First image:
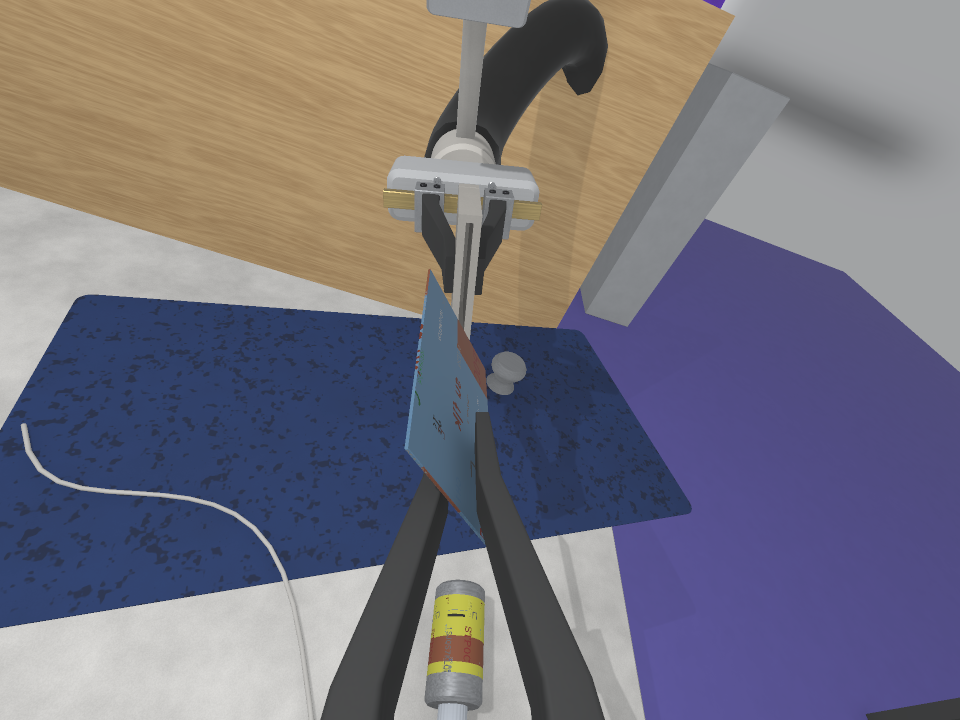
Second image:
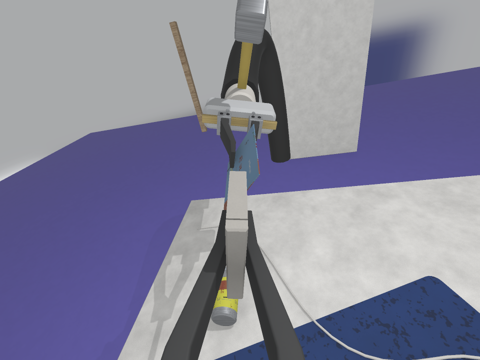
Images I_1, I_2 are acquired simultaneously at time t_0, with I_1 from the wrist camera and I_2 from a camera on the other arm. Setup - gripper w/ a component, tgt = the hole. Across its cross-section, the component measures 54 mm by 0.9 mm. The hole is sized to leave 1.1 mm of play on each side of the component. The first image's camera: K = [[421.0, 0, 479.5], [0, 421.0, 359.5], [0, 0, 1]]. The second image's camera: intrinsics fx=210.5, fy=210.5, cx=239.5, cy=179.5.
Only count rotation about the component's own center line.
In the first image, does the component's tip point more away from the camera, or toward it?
away
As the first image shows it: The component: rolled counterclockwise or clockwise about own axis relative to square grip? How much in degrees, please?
counterclockwise, 24 deg
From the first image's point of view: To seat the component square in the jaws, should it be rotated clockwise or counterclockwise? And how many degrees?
clockwise, 24 deg
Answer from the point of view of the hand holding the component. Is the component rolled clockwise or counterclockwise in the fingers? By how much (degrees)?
counterclockwise, 24 deg
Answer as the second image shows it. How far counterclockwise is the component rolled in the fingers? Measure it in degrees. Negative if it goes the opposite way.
-24
